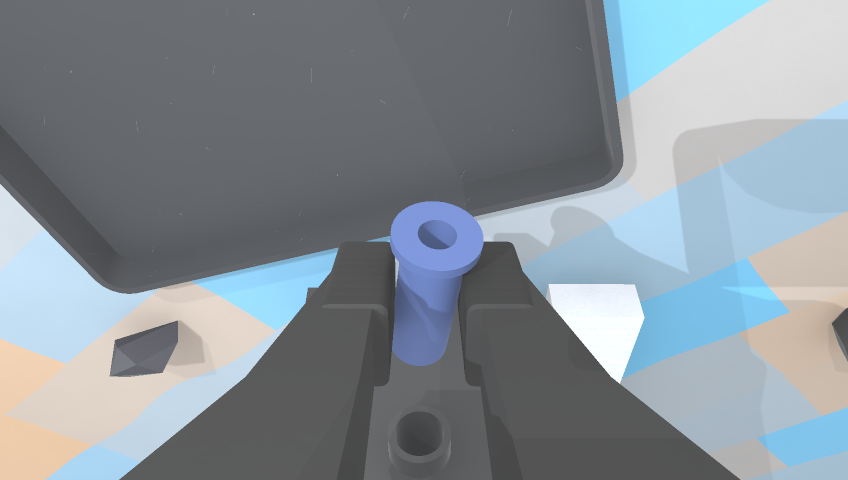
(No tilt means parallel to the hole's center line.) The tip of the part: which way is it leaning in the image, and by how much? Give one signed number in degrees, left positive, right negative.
6°
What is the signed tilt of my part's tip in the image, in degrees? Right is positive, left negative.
-6°
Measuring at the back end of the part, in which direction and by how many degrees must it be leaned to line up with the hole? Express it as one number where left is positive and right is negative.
+6°
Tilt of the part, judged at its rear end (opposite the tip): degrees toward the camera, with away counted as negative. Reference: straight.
4°
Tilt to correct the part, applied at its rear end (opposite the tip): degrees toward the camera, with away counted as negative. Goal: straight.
-4°
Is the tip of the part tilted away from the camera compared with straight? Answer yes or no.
yes
